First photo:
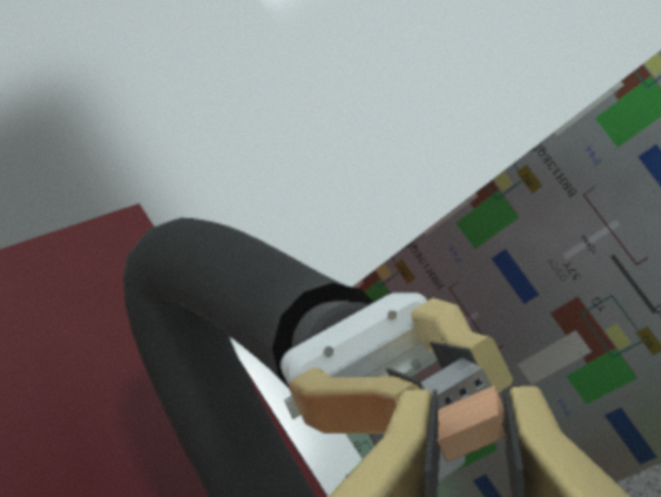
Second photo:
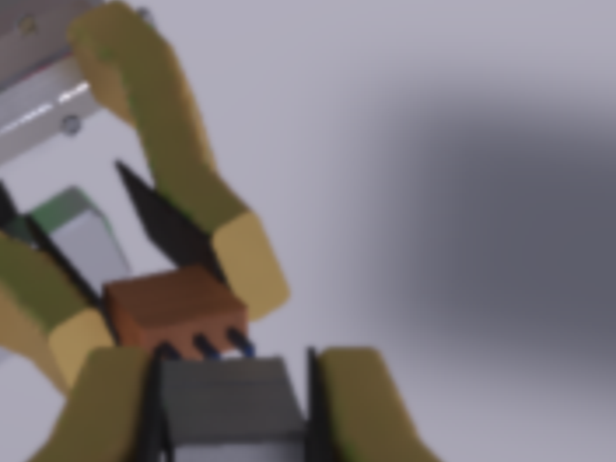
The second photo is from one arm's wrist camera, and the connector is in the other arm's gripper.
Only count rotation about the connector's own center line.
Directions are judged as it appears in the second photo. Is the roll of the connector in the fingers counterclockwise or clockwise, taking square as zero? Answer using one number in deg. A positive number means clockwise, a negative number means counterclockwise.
22
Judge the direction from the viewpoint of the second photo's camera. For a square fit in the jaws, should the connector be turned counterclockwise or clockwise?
Counterclockwise
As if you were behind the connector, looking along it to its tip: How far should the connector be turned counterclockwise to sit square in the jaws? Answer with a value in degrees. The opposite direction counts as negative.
-22
